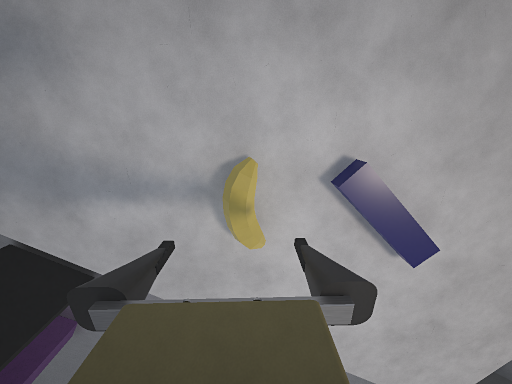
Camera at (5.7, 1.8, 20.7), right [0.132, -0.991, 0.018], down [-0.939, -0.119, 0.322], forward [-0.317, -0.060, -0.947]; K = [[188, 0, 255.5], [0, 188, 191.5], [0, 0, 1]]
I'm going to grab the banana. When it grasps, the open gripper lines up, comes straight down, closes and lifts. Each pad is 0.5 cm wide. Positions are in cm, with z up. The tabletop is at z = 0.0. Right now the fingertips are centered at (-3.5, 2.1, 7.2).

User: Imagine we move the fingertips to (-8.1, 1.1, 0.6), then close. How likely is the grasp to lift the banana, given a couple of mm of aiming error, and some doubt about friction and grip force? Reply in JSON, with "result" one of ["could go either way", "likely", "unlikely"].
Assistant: {"result": "could go either way"}
